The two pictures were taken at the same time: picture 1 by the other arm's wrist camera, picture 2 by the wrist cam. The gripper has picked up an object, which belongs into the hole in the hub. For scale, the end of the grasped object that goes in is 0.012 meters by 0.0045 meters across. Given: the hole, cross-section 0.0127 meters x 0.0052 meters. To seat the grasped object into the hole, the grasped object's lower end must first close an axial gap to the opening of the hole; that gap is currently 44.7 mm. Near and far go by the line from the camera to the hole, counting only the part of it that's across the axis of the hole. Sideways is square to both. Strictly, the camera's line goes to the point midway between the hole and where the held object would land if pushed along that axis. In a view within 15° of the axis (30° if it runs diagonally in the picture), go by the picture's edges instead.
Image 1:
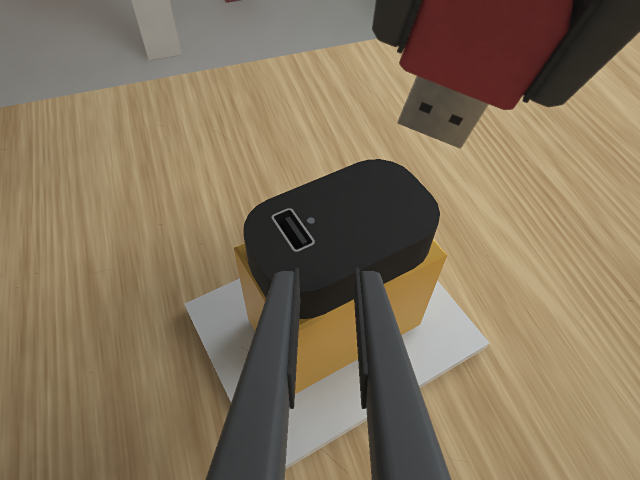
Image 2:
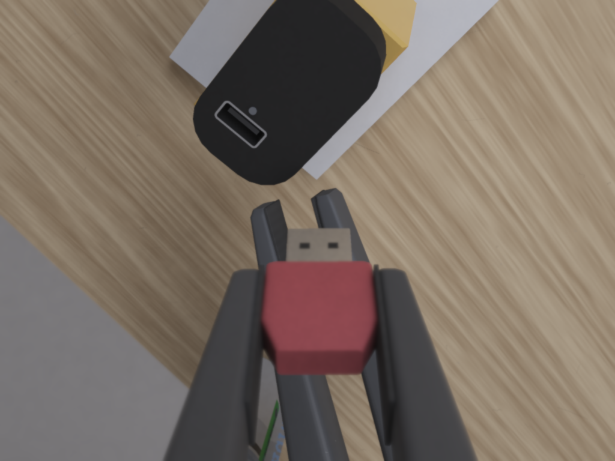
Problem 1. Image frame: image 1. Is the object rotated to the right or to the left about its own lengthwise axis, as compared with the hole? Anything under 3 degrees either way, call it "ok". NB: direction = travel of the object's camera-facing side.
right

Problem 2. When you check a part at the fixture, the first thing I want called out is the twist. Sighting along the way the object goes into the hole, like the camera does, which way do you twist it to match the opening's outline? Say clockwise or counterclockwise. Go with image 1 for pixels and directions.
clockwise

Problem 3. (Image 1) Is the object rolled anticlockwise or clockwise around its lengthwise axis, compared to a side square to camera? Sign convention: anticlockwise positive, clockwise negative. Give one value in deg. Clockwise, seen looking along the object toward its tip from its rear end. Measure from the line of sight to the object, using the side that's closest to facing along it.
6

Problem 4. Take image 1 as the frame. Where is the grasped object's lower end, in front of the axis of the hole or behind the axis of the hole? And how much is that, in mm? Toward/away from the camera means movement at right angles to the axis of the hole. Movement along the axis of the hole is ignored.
in front, 8.9 mm

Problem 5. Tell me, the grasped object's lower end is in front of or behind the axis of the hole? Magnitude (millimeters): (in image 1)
in front, 8.9 mm

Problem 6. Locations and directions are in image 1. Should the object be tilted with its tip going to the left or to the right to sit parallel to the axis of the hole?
right

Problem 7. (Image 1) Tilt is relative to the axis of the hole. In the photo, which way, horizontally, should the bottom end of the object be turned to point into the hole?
Right

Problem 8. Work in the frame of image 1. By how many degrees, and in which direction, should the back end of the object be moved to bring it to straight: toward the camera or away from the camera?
6°, away from the camera

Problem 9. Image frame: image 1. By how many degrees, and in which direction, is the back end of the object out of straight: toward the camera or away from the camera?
6°, toward the camera
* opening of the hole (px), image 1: (292, 229)
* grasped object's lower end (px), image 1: (431, 128)
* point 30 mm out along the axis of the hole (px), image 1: (289, 143)
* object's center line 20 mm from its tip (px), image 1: (481, 32)
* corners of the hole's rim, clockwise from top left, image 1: (272, 216), (290, 209), (313, 242), (295, 250)
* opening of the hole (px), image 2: (240, 124)
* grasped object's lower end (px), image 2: (318, 237)
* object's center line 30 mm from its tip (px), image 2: (319, 351)
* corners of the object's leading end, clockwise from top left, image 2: (287, 227), (349, 227), (349, 246), (288, 246)
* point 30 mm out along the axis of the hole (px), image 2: (203, 179)
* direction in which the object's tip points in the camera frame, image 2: [0.01, -0.59, 0.81]
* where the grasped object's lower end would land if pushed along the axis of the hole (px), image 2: (349, 140)
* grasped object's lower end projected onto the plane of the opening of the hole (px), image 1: (395, 267)
